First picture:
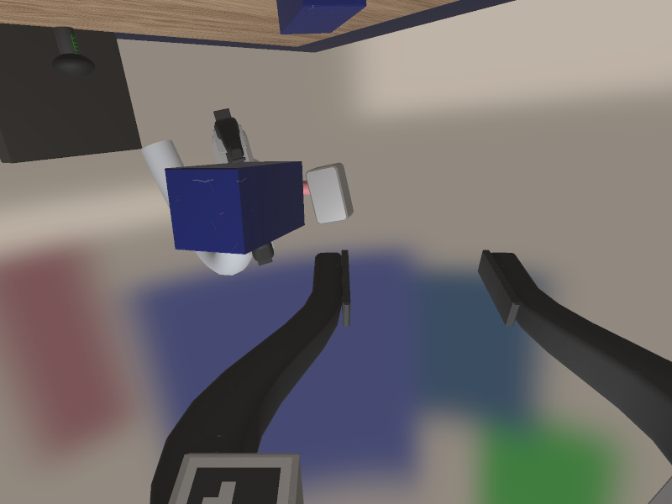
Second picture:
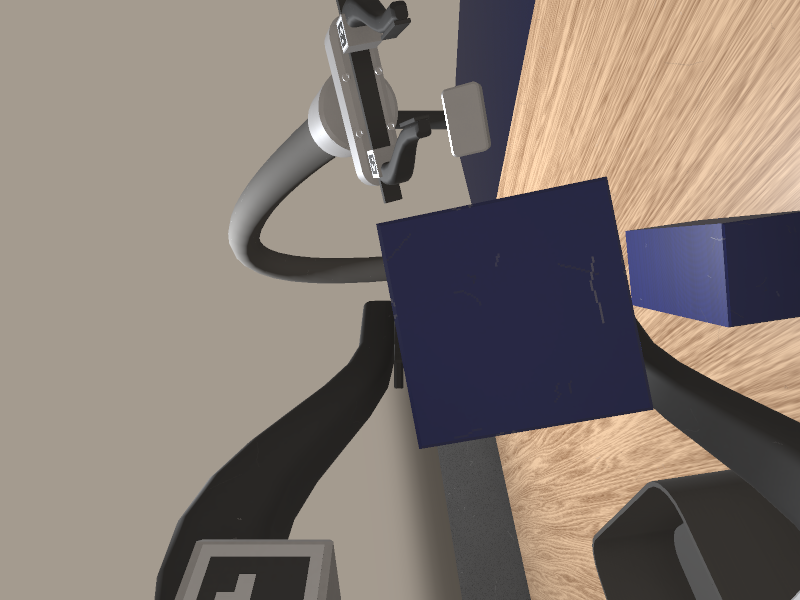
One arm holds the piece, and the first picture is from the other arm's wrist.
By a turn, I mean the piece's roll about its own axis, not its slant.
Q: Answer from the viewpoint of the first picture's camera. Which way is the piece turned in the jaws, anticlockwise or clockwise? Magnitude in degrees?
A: clockwise, 10.9°
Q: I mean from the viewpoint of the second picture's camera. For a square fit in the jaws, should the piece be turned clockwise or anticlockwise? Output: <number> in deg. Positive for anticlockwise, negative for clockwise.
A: -10.9
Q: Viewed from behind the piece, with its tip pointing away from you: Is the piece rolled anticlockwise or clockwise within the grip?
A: anticlockwise
